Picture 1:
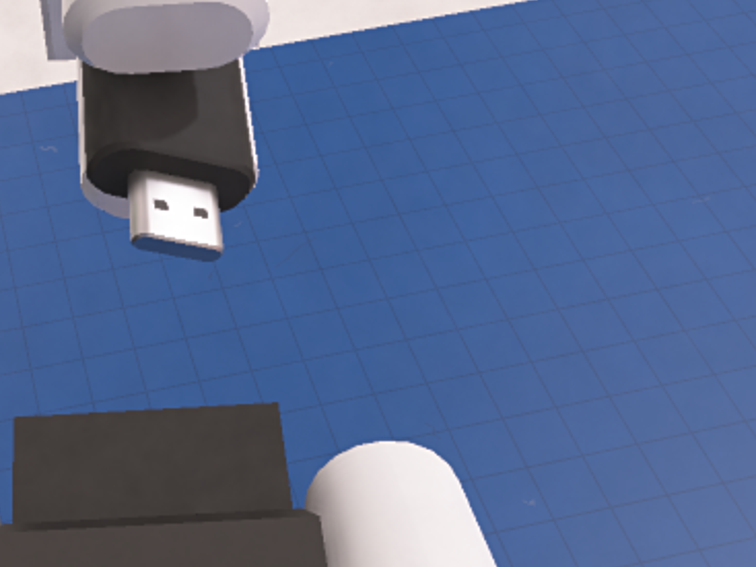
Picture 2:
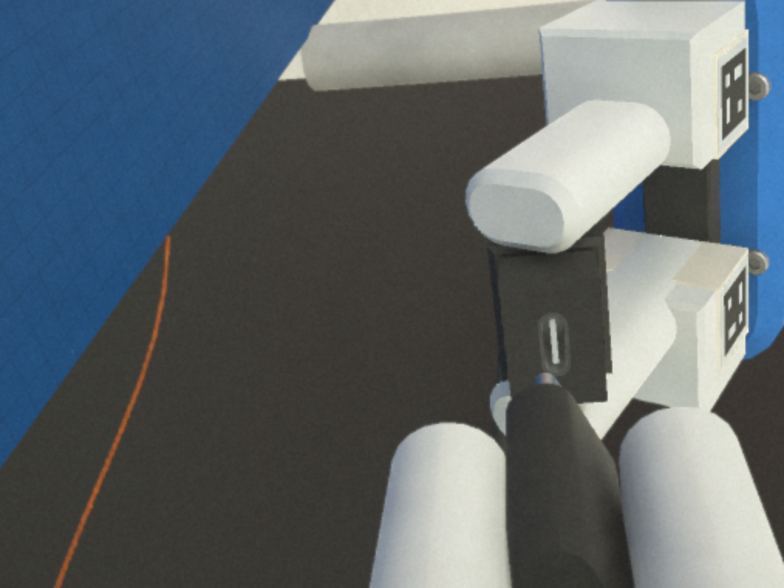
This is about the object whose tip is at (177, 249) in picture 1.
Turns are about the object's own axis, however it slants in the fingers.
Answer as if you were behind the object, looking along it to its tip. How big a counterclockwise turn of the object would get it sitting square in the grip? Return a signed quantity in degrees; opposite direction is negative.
-24
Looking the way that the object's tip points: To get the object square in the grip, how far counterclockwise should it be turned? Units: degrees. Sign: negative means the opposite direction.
-24
